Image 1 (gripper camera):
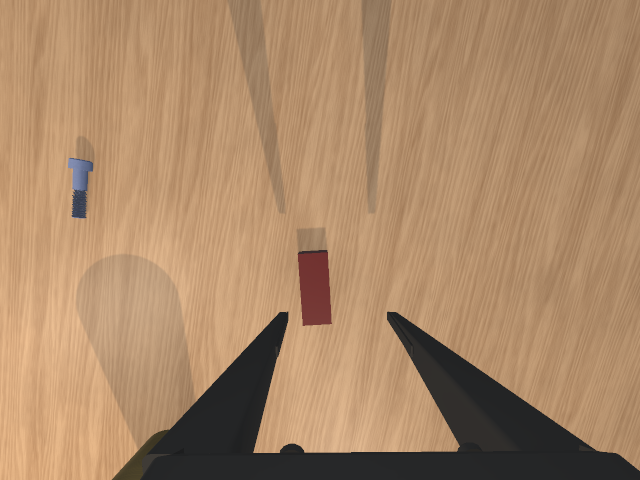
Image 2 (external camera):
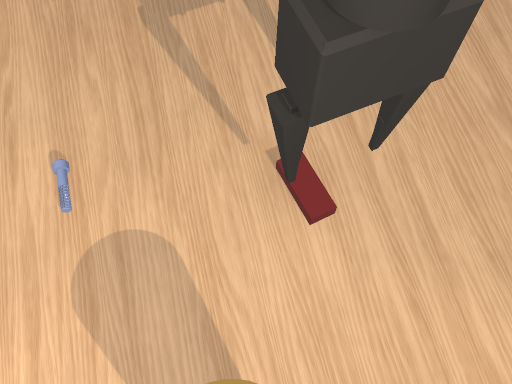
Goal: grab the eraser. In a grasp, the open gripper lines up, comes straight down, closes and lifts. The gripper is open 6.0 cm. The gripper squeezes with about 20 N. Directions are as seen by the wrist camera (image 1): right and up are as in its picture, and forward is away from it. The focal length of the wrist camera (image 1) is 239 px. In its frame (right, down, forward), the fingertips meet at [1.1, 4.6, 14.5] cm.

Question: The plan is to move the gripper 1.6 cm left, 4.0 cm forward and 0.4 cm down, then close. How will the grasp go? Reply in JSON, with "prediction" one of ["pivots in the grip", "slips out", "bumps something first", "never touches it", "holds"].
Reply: {"prediction": "holds"}

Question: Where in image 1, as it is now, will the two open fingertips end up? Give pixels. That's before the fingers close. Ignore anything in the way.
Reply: [274, 305] and [352, 305]

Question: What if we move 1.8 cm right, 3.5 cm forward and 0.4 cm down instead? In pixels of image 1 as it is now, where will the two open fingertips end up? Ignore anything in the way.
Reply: [318, 305] and [397, 305]

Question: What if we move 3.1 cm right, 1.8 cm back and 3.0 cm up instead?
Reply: [342, 269] and [455, 269]

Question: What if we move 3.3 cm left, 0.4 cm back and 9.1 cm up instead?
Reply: [231, 163] and [332, 163]

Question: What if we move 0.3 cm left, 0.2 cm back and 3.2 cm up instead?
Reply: [282, 263] and [382, 263]

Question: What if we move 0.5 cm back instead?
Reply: [287, 318] and [389, 318]

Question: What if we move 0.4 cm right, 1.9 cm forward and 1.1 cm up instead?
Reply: [298, 291] and [385, 291]

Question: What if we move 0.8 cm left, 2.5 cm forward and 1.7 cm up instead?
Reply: [282, 280] and [366, 280]
